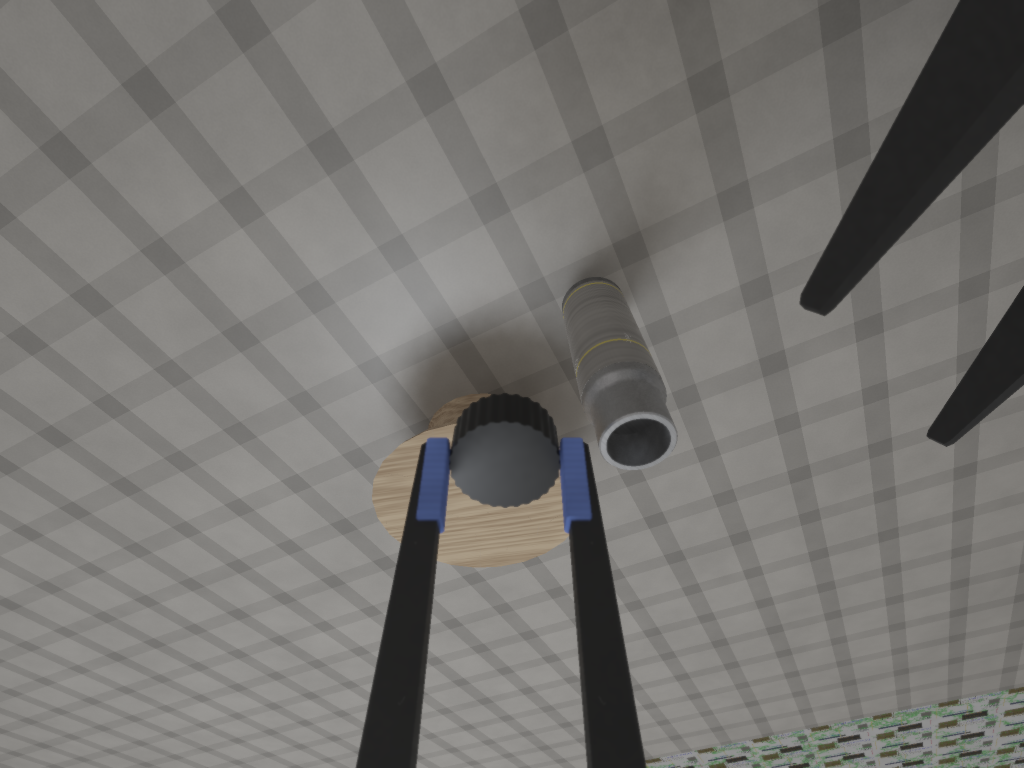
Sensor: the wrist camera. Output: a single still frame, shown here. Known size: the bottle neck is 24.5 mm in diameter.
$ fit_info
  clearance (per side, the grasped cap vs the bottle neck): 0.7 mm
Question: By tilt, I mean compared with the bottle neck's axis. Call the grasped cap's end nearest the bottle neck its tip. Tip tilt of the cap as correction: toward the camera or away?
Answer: As correction, the tip should be tilted 5° toward the camera.
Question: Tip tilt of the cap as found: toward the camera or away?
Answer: As found, the tip is tilted 5° away from the camera.
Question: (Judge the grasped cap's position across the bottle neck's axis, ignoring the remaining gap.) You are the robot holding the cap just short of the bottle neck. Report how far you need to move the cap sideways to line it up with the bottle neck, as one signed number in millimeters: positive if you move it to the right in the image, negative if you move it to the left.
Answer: +38 mm
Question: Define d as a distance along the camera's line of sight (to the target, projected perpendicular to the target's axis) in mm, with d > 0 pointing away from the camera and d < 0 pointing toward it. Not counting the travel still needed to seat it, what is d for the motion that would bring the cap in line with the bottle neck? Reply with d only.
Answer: 19
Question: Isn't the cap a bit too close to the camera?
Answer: Yes
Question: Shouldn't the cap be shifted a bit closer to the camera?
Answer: No
